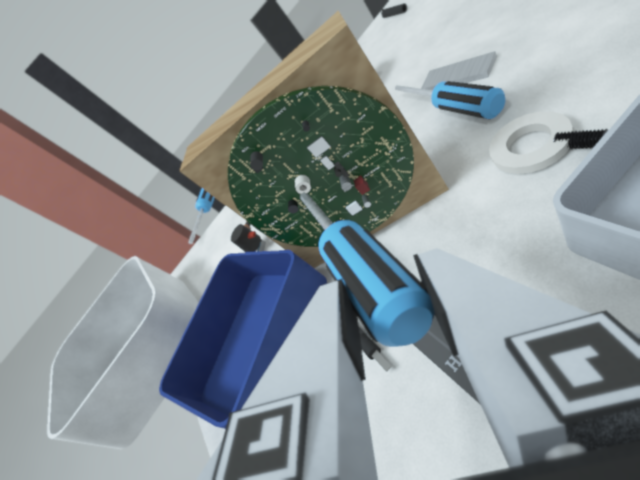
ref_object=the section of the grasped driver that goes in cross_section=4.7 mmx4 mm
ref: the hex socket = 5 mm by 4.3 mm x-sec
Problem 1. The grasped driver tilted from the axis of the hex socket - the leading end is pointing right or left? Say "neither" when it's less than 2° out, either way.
Left

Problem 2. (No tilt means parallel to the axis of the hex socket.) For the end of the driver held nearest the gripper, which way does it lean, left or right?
right

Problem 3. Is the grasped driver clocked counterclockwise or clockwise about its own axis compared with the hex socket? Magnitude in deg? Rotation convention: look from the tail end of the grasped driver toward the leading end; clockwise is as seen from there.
Unclear from this view: somewhere between 25° clockwise and 11° counterclockwise. I'd look again from closer, or from another side.

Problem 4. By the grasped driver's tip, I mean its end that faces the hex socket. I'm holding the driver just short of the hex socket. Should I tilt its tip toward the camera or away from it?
Toward the camera.

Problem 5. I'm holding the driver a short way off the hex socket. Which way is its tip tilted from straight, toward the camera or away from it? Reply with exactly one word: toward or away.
away

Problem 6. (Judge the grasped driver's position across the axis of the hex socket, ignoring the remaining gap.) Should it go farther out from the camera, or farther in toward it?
Farther out from the camera, 2.8 mm.

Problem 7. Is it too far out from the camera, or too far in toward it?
Too far in toward the camera, 2.8 mm.

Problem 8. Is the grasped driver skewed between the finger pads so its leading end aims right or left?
Left
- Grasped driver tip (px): (303, 195)
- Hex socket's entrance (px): (303, 187)
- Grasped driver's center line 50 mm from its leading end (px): (334, 233)
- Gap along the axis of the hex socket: 11.0 mm
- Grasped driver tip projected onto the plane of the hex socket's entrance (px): (302, 184)
